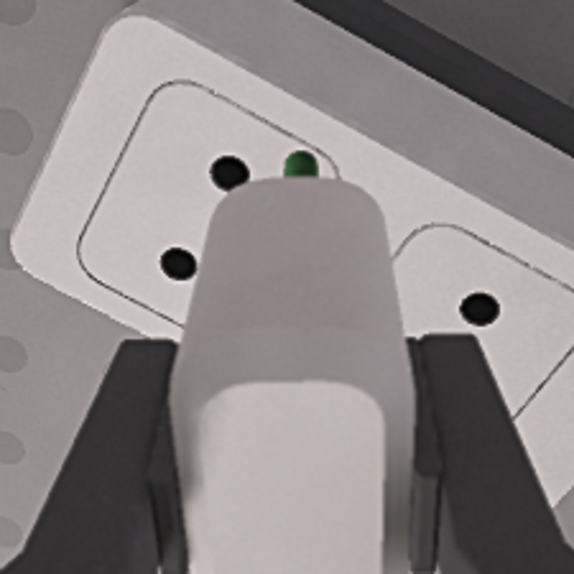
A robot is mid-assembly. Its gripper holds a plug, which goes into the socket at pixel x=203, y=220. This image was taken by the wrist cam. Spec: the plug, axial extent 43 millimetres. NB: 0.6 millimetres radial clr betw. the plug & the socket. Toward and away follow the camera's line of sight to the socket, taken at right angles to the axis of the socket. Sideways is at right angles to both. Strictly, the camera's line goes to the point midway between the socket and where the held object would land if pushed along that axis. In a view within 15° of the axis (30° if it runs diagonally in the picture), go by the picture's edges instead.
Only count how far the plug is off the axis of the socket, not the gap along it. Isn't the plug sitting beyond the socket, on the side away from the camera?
No

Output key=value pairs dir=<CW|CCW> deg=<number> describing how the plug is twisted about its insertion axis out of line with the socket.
dir=CCW deg=30

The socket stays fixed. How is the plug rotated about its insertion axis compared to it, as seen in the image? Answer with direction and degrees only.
counterclockwise 30 degrees

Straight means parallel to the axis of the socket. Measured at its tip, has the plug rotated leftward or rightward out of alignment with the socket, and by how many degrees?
Leftward, 7°

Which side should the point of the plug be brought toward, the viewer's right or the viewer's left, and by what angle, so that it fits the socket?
The viewer's right, 7°

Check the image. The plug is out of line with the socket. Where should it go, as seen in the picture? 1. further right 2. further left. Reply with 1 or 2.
2
